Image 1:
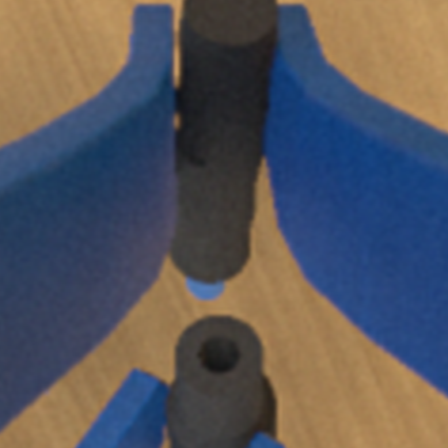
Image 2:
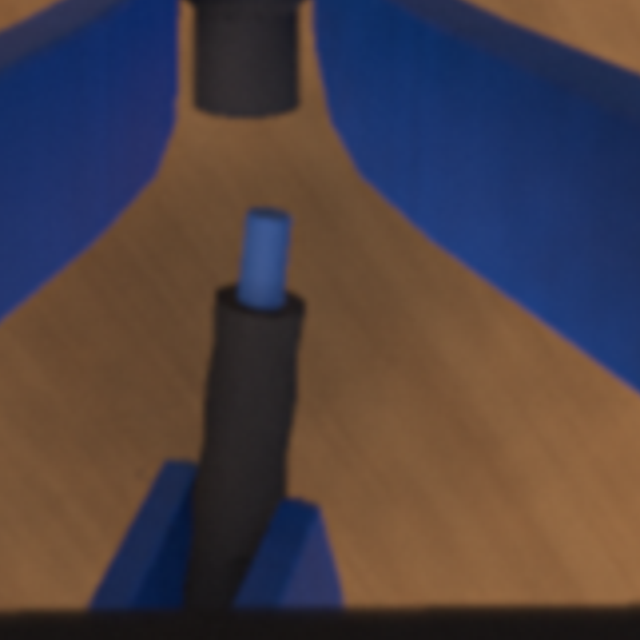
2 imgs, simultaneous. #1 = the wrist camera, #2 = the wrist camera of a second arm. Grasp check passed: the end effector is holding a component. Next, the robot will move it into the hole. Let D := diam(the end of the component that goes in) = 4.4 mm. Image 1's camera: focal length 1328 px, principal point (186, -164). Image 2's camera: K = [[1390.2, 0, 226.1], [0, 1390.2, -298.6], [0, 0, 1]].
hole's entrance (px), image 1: (219, 354)
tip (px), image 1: (205, 282)
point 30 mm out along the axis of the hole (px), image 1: (212, 187)
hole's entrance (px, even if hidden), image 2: (246, 103)
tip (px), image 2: (269, 213)
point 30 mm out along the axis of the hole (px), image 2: (249, 421)
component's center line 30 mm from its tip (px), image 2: (236, 538)
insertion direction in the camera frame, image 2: [-0.01, -1.00, 0.01]
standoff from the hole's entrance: 10.8 mm
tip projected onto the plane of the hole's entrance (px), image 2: (268, 99)
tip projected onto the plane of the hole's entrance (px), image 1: (208, 337)
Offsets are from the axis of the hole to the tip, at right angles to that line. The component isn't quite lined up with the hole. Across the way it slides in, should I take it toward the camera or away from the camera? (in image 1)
toward
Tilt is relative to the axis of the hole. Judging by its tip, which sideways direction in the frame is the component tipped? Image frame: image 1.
Left
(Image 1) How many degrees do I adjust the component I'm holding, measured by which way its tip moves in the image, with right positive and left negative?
3.9°
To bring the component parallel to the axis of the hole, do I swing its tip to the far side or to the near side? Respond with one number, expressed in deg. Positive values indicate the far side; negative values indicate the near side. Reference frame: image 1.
-6.5
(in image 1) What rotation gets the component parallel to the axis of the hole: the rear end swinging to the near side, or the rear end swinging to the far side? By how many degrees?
far side, 6.5 degrees
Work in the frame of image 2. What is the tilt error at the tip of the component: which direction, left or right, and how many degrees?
Right, 6.5°
